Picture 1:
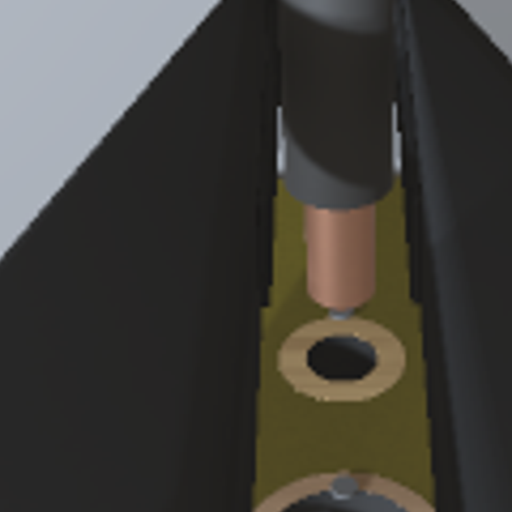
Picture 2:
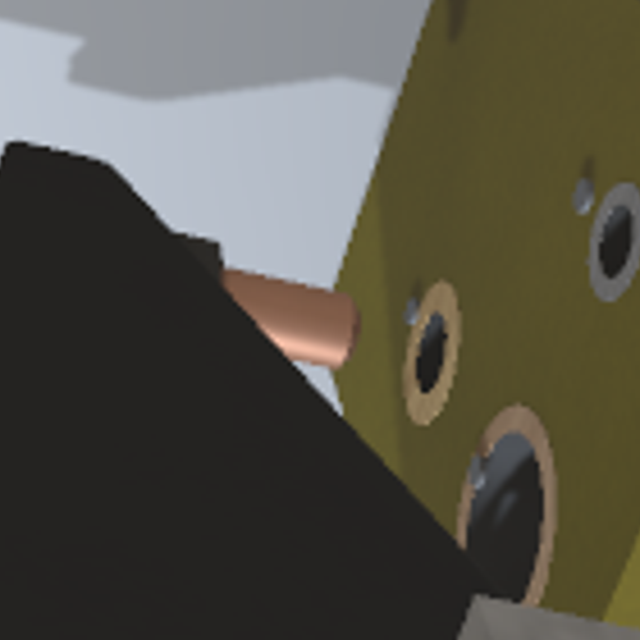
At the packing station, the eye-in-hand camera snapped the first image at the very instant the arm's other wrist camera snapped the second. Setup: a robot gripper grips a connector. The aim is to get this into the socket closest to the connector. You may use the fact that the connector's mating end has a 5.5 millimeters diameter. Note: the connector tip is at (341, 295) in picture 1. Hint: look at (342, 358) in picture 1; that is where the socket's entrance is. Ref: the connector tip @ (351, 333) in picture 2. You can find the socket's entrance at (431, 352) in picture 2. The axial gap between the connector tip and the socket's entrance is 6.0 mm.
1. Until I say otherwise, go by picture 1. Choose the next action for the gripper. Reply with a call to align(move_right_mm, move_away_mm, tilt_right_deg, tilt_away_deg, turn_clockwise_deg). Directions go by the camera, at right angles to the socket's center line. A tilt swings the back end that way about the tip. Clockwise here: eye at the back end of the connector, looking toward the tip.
align(0.0, -0.1, 0, 0, 0)
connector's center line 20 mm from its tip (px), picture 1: (337, 77)
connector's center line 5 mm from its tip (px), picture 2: (285, 319)
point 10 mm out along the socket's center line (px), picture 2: (299, 323)
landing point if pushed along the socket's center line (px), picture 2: (431, 351)
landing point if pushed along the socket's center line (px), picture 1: (342, 357)
